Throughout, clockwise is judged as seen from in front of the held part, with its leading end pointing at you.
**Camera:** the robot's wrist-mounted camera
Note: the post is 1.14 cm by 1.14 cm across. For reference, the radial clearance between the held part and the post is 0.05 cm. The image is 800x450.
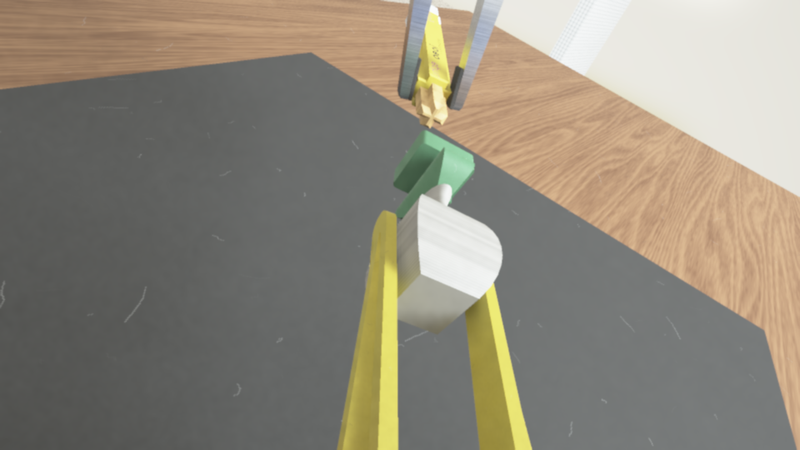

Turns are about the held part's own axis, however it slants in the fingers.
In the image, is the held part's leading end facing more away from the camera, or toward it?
away
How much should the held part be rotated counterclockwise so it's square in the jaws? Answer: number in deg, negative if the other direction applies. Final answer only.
-3.4
